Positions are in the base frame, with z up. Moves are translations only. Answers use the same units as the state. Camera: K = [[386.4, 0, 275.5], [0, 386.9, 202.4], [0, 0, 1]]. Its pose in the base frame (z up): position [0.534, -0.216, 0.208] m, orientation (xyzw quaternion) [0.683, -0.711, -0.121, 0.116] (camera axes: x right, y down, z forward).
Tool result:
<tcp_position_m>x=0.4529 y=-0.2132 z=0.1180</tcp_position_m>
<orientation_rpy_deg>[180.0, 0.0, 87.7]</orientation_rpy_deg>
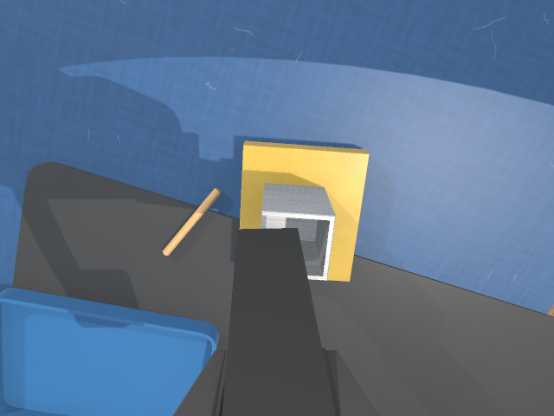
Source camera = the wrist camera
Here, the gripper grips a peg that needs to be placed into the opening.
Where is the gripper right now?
x=0.4529 y=-0.2132 z=0.1180
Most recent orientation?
[180.0, 0.0, 87.7]
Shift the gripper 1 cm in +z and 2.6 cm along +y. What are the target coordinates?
x=0.4529 y=-0.1872 z=0.1280
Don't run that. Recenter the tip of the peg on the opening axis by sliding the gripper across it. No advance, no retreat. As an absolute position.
x=0.4529 y=-0.2253 z=0.1180
